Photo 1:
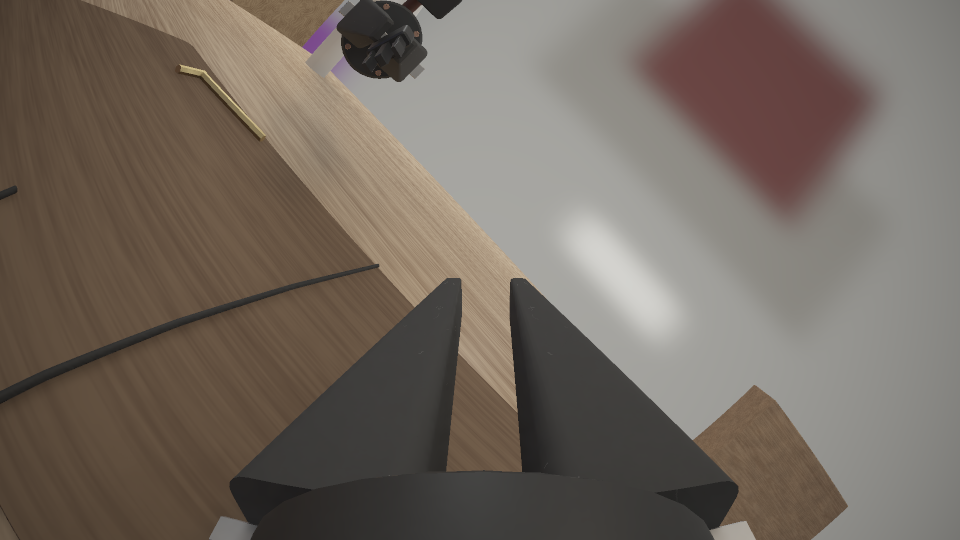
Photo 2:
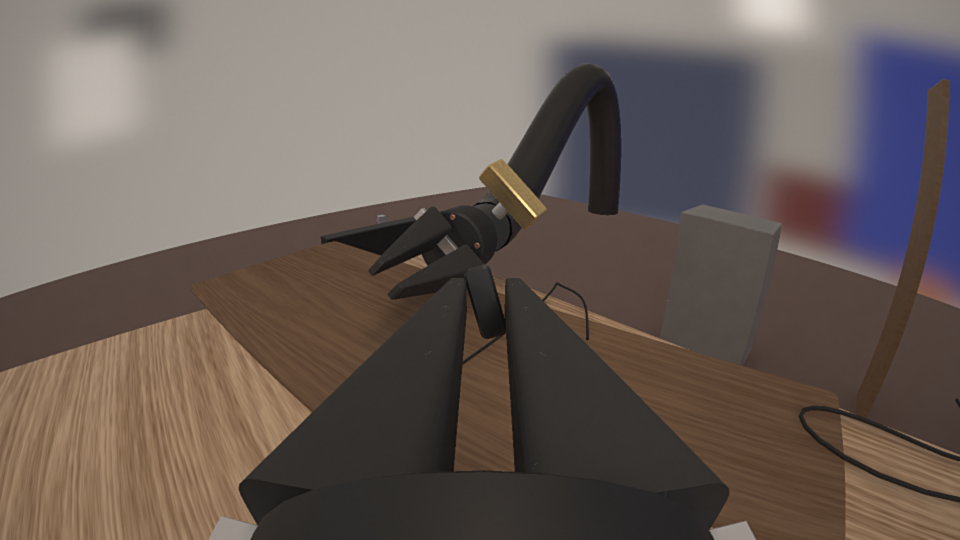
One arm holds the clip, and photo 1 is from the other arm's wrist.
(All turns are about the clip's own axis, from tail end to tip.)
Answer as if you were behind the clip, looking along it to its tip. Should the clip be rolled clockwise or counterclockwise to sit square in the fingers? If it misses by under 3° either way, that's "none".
Clockwise

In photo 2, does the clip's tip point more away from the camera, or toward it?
Away

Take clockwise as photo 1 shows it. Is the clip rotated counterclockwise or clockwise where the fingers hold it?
Clockwise

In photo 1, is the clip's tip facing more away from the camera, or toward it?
Toward

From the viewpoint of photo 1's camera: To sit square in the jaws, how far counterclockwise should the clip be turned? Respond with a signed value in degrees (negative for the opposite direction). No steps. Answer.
16

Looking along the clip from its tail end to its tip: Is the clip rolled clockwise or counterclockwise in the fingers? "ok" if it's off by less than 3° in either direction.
Counterclockwise
